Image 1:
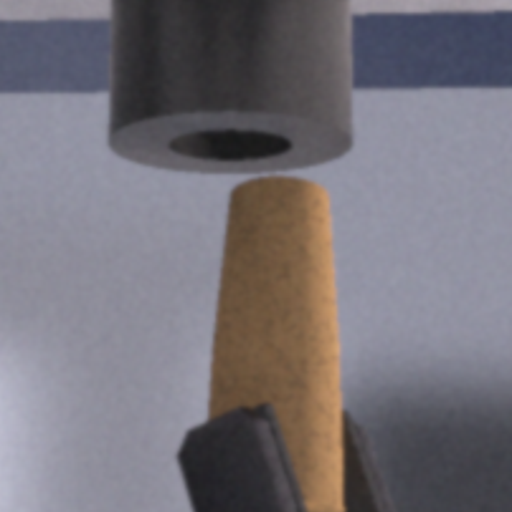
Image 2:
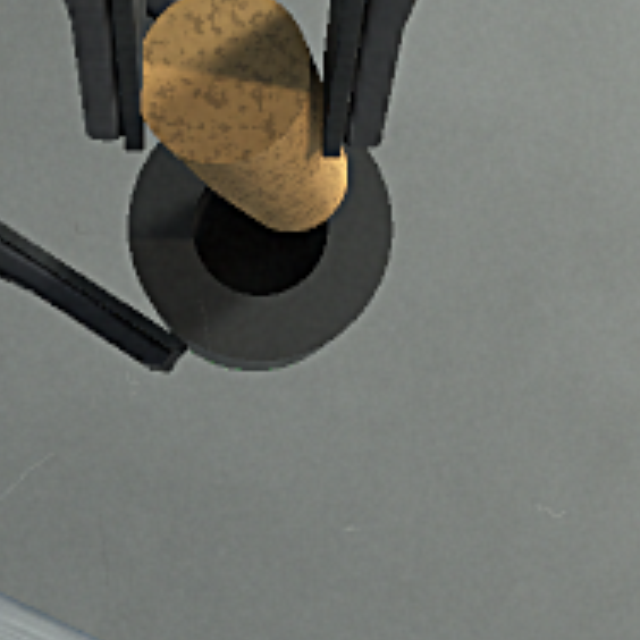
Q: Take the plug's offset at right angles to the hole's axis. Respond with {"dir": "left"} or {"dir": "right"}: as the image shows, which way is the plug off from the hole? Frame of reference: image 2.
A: {"dir": "right"}
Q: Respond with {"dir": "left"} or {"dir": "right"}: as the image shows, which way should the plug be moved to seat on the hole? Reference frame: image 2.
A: {"dir": "left"}
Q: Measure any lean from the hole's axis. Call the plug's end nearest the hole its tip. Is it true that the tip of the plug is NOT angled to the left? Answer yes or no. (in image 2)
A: yes
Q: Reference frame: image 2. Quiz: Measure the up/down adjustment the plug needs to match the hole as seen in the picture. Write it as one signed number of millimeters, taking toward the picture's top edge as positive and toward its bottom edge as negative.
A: -4.3 mm
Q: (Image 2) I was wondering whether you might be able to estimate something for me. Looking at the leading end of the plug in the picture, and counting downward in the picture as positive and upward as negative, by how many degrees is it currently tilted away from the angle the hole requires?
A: +5°
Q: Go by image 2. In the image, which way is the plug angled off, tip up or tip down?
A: Tip down
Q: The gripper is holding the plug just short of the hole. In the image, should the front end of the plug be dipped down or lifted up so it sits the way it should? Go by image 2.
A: up
